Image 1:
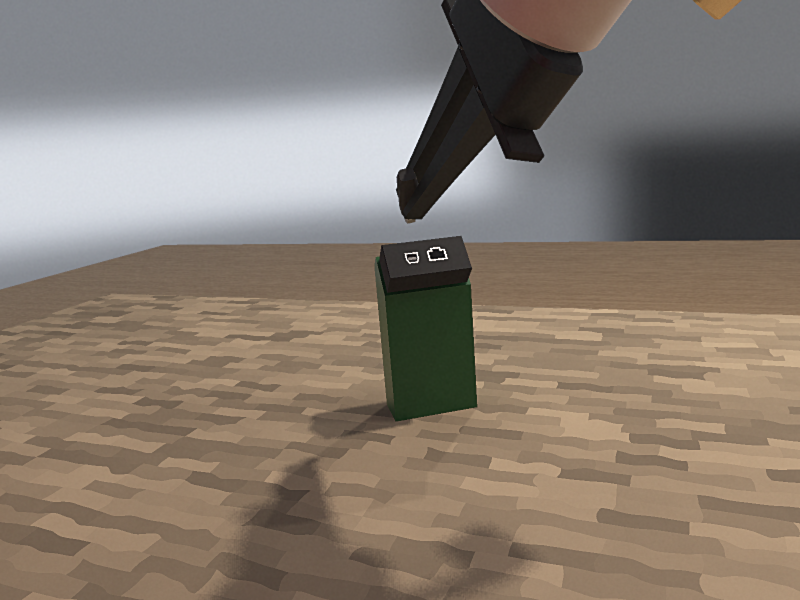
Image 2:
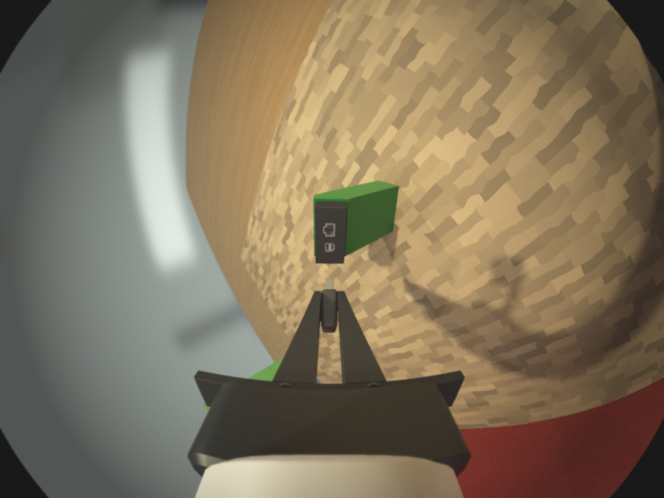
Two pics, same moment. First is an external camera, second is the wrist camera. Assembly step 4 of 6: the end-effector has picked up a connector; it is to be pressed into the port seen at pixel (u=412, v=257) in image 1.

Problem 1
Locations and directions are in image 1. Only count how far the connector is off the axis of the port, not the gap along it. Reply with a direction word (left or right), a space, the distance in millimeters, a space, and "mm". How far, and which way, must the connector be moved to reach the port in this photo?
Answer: right 7.4 mm
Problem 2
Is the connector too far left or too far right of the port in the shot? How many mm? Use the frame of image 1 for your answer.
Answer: Left, 7.4 mm
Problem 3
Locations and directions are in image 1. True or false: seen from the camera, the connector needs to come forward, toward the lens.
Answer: False
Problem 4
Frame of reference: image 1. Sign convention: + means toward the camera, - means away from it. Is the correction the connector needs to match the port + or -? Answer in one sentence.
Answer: The correction is -.
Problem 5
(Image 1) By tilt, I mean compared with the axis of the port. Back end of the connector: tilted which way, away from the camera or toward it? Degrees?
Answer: Toward the camera, 3°
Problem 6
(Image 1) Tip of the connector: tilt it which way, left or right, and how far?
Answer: 9° to the left
